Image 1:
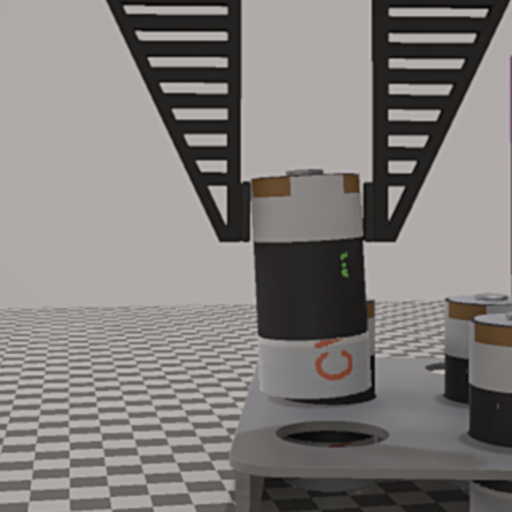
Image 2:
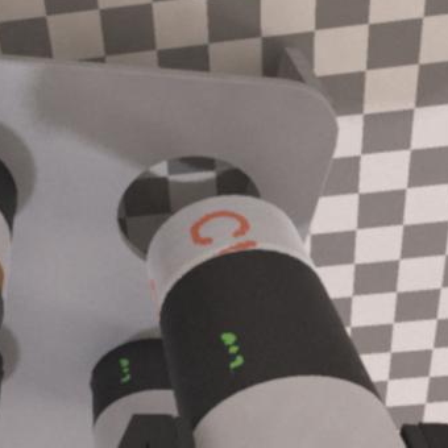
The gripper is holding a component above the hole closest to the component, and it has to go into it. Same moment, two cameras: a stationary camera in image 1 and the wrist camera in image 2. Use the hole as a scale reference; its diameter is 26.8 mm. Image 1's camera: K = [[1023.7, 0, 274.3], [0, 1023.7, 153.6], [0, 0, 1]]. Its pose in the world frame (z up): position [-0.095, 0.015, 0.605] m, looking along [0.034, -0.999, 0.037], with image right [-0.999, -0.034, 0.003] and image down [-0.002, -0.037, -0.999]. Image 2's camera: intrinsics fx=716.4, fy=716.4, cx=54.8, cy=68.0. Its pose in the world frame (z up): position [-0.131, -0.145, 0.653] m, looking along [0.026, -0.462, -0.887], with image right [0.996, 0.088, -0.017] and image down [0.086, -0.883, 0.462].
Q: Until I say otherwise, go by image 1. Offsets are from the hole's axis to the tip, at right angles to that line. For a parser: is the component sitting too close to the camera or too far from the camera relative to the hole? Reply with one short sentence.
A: It is too close to the camera.

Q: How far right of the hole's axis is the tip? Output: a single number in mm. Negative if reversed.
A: -4
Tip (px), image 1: [315, 388]
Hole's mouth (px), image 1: [332, 433]
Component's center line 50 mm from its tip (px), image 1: [304, 175]
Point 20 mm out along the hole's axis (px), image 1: [332, 347]
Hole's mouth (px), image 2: [189, 216]
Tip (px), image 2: [222, 254]
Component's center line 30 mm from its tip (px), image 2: [276, 410]
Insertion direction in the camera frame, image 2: [0.02, -0.46, 0.89]
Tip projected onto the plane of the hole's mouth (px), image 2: [211, 215]
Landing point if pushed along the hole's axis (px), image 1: [315, 433]
